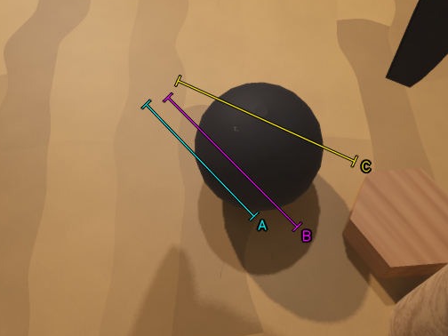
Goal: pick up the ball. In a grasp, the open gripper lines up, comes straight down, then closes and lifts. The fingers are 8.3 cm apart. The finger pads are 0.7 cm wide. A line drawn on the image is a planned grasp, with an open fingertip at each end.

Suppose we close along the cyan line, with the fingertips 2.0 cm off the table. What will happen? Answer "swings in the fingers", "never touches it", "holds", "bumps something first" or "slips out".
bumps something first
